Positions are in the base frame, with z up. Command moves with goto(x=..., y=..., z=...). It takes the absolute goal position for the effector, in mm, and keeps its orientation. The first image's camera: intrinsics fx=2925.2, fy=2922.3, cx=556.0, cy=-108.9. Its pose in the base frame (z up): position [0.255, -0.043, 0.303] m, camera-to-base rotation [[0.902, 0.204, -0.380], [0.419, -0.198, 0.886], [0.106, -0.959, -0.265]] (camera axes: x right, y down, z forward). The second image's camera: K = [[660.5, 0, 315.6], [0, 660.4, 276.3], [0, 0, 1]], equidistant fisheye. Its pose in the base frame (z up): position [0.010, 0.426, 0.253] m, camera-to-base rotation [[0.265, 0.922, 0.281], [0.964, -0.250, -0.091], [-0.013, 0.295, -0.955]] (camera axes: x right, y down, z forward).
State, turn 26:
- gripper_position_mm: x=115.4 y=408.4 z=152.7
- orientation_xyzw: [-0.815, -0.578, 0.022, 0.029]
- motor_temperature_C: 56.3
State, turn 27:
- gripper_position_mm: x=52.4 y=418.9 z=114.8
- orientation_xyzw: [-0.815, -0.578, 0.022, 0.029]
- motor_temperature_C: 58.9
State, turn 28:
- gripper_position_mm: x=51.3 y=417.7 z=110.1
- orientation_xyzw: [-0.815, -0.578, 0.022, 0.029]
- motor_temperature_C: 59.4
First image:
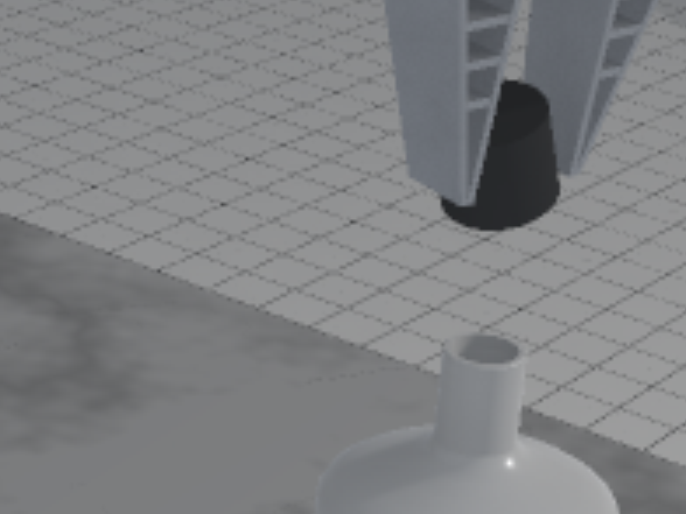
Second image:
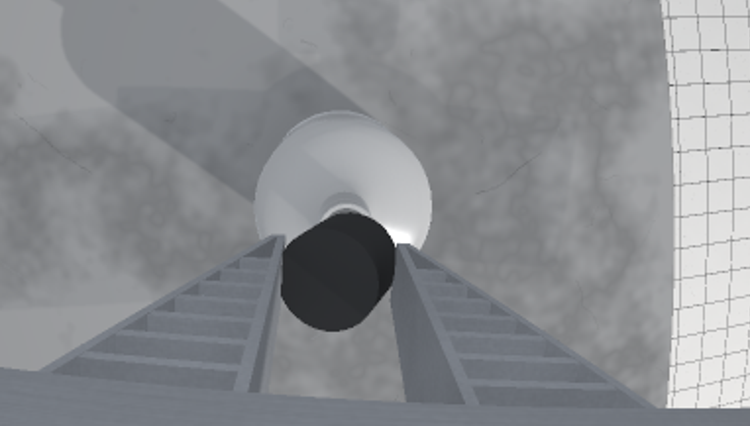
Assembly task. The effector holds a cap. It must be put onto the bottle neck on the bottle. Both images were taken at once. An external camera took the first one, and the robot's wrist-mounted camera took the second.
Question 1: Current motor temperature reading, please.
59.4 C
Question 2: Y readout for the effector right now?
417.7
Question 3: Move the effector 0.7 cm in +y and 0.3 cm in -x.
goto(x=48.3, y=424.7, z=110.1)
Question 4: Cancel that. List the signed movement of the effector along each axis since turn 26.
x=-64.1 y=9.3 z=-42.6
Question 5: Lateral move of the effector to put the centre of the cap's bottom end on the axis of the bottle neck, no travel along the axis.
goto(x=51.7, y=417.2, z=110.1)
